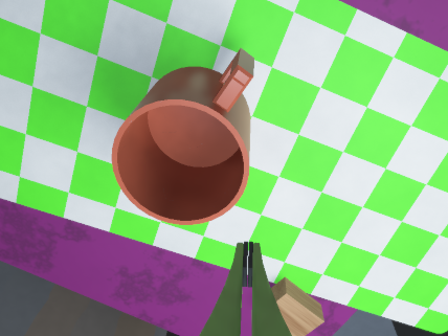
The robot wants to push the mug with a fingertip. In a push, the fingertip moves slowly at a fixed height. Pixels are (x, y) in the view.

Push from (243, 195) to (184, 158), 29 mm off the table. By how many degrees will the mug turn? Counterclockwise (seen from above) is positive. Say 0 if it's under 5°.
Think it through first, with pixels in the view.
In the view, it goes mostly left.
The center of mass is at (196, 131). Projected to the push's height, it's at (197, 126).
The push's line passes below the center of mass.
Pushing left, below the center of mass, turns it clockwise.
Answer: -39
